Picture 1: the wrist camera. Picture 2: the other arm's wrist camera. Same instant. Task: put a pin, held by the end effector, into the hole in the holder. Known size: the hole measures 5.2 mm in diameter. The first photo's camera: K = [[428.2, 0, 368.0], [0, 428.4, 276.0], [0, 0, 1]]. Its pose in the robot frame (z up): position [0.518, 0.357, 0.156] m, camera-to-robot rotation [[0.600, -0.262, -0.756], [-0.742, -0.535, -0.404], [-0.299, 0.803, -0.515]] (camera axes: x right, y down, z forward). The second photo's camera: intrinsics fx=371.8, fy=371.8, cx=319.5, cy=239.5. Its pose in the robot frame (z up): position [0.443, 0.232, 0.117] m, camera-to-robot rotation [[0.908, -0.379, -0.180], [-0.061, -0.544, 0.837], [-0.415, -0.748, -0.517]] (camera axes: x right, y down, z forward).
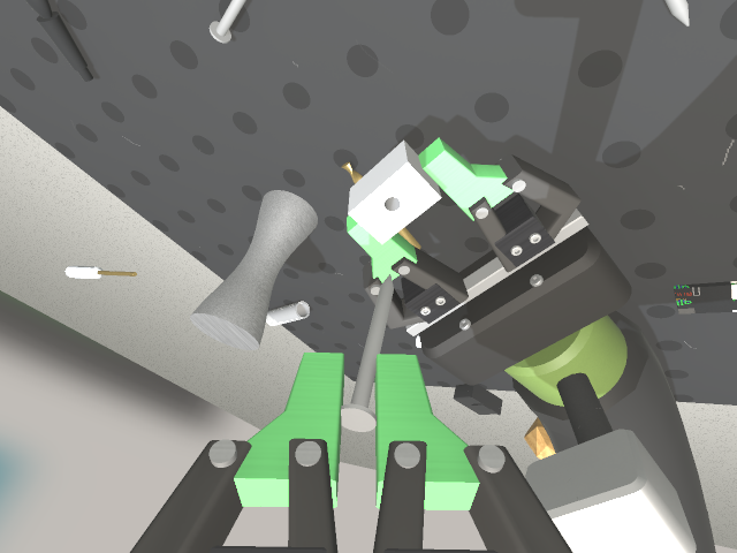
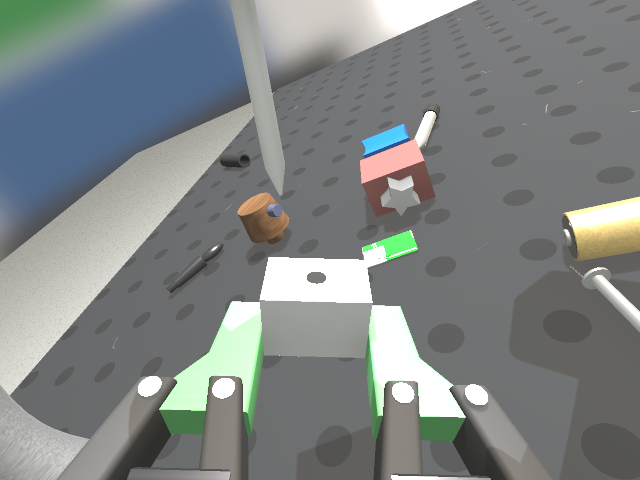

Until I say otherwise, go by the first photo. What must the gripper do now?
Swing the pin's rear end 11° to the right, pivoting on its tip. Move the pin 2.3 mm to the right and 9.5 mm nearer to the camera. Then push it straight in.
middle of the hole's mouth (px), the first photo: (392, 205)
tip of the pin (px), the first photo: (390, 275)
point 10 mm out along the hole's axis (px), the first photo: (393, 220)
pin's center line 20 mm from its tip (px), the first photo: (378, 323)
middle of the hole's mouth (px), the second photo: (316, 275)
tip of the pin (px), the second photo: (280, 194)
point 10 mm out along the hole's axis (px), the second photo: (317, 242)
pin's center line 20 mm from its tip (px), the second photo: (260, 90)
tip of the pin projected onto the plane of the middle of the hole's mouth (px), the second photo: (283, 289)
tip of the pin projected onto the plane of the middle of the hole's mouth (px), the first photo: (387, 230)
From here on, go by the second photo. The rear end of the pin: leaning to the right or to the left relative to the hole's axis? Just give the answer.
left
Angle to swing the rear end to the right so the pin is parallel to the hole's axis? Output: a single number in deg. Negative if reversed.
+9
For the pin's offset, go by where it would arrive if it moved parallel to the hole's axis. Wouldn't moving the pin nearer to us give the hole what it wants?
No
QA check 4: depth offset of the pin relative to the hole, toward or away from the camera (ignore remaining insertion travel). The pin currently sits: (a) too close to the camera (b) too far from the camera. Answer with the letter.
a
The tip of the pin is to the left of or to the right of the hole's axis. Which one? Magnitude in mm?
8.0 mm left
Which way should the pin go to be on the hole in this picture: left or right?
right
